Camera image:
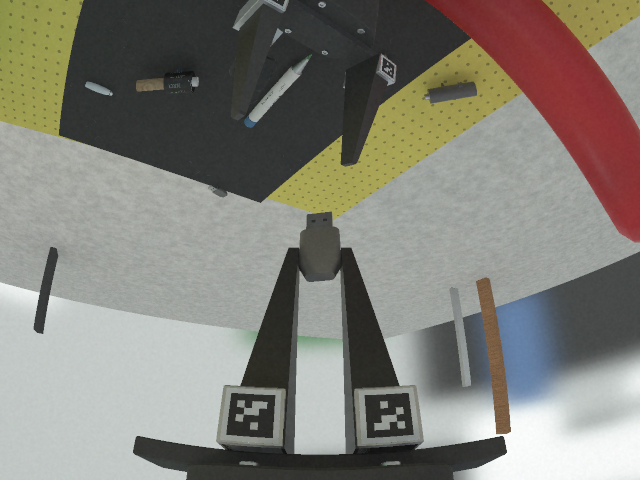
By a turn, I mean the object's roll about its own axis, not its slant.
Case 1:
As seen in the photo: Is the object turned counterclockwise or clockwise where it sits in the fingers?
Counterclockwise
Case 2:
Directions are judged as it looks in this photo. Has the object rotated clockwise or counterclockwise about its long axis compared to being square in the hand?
Counterclockwise
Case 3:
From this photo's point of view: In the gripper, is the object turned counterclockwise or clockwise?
Counterclockwise
